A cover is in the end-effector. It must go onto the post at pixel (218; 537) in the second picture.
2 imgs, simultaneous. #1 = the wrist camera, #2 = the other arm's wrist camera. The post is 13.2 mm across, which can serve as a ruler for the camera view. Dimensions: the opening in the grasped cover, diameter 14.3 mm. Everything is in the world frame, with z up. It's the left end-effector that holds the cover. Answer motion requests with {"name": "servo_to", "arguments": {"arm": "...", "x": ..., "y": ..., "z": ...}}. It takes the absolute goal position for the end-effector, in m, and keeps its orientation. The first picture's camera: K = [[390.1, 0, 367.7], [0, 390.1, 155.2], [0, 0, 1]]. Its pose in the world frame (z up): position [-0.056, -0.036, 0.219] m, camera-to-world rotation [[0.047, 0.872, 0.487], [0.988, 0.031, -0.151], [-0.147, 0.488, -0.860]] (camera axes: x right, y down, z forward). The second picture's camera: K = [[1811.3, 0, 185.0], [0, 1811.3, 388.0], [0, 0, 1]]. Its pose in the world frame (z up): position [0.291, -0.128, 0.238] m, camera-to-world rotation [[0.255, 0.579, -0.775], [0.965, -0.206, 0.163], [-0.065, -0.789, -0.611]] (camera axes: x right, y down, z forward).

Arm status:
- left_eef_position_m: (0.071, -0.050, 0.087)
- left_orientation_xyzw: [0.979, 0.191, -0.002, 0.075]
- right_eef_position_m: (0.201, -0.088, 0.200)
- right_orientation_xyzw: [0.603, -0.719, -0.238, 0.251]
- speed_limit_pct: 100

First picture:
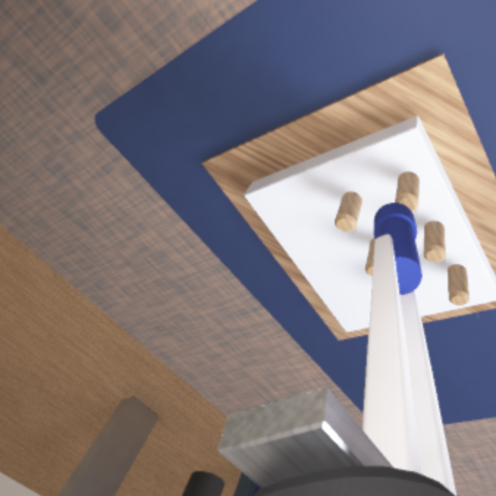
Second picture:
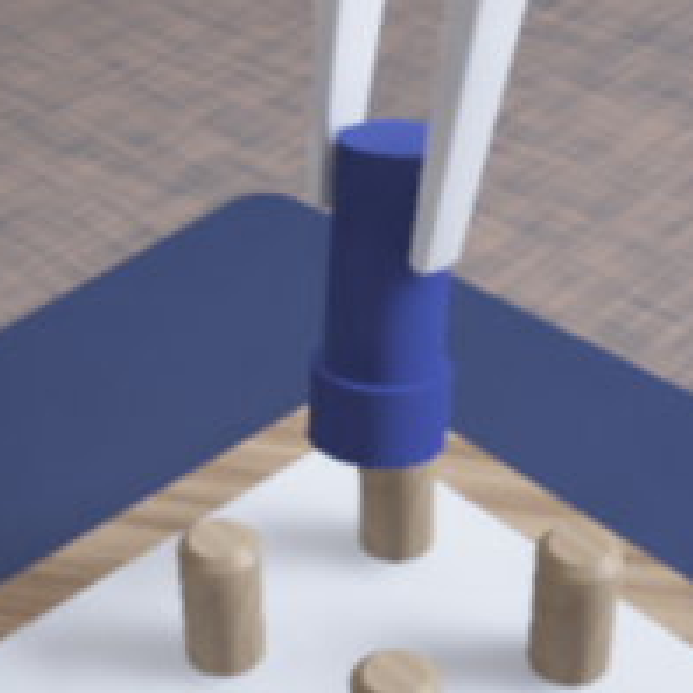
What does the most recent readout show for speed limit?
100%

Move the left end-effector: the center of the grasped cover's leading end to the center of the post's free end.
{"name": "servo_to", "arguments": {"arm": "left", "x": 0.080, "y": -0.079, "z": 0.082}}
